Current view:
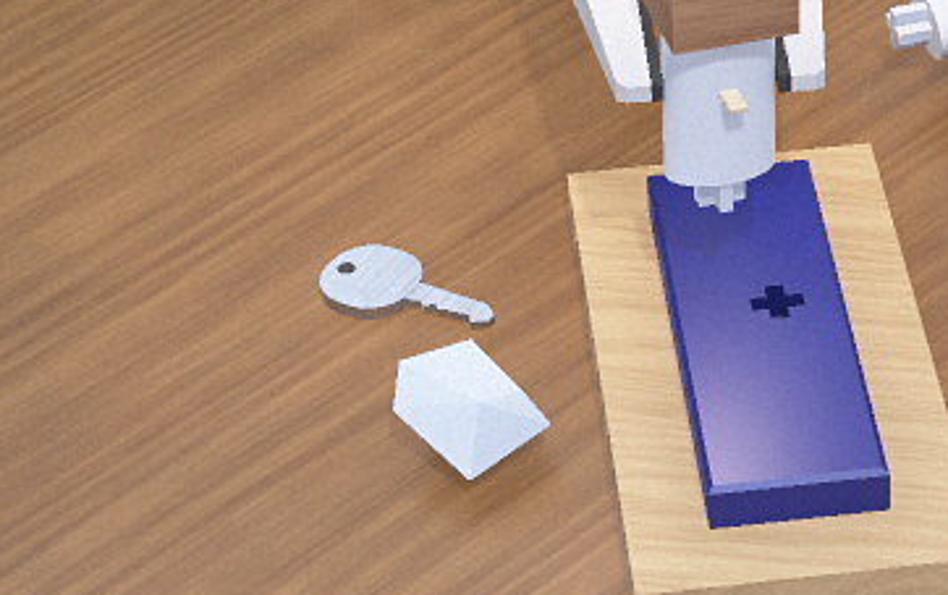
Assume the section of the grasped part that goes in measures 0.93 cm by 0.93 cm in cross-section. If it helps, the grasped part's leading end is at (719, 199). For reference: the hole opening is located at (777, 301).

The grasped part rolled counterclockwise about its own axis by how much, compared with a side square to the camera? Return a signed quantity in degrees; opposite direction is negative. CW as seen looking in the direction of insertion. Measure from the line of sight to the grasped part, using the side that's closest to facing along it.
+17
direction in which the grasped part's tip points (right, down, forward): [0.03, 0.84, 0.55]

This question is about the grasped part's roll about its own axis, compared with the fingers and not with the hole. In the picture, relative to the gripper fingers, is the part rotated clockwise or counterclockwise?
It's rotated counterclockwise.

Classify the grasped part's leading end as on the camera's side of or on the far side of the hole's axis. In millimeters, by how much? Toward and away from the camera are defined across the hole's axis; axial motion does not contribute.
0 mm
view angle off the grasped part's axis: 56 deg

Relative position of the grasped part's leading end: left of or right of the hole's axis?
left

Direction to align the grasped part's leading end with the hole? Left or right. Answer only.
right
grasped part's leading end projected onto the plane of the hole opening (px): (724, 302)
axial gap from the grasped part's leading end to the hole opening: 25 mm
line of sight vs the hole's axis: 52 deg

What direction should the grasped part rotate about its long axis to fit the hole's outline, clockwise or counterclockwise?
clockwise

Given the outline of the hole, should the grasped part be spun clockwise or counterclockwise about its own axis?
clockwise
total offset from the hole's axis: 10 mm
